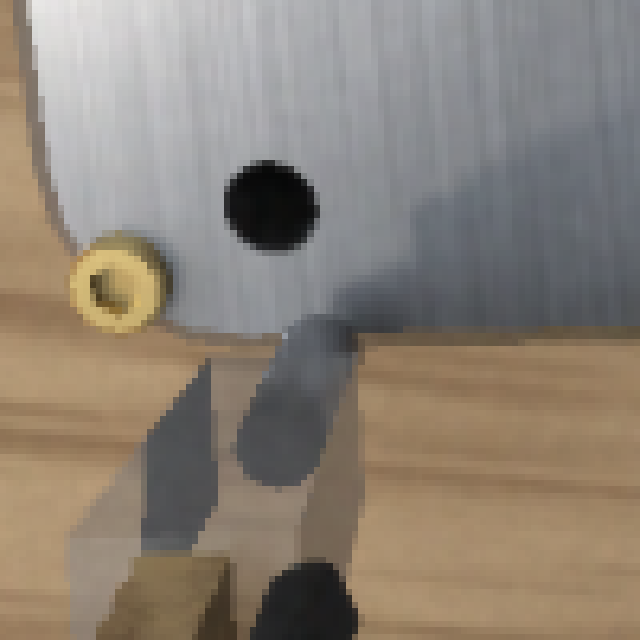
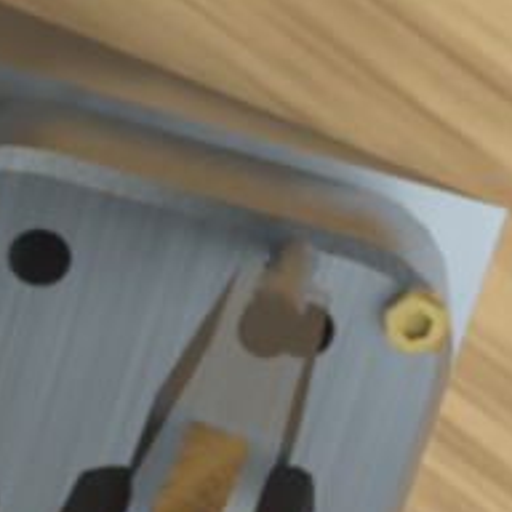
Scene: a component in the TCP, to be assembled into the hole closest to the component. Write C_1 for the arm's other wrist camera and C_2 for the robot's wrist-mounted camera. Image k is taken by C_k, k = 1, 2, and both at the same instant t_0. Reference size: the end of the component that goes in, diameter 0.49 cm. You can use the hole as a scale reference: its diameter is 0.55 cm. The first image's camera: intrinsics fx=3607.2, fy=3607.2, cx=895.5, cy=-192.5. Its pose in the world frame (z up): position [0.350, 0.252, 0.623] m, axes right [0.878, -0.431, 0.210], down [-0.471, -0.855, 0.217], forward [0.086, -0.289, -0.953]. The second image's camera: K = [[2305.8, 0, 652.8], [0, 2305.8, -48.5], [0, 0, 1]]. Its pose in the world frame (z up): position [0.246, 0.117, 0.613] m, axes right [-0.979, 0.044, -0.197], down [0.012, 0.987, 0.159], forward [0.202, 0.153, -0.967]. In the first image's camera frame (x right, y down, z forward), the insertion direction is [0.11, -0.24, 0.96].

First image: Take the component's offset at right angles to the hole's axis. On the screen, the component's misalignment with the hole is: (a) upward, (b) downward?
(b) downward

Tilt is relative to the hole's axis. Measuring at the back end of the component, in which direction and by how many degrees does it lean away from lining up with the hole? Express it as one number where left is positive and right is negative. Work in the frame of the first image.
-6°

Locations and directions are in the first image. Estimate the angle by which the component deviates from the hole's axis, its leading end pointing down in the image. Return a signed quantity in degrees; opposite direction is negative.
3

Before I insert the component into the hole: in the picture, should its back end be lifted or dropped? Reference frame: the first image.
Dropped

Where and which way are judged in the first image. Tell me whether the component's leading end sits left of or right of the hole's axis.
Right

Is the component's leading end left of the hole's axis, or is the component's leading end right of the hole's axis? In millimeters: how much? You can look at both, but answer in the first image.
Right, 3.7 mm
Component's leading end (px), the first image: (321,352)
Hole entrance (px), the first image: (271,207)
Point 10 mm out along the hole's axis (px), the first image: (224,267)
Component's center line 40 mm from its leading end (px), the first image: (195,630)
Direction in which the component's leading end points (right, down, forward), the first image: [0.00, -0.19, 0.98]
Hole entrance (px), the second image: (304,330)
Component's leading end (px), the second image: (294,261)
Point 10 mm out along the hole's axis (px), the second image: (299,376)
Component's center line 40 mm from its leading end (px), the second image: (207,469)
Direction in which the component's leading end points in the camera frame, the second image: [0.02, -0.27, 0.96]
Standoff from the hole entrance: 3.5 mm
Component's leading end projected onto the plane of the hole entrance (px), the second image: (296,247)
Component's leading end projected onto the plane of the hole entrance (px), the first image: (336,329)

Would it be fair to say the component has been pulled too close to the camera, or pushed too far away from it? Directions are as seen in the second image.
pulled

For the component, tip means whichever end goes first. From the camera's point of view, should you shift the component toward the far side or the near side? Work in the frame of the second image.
The far side
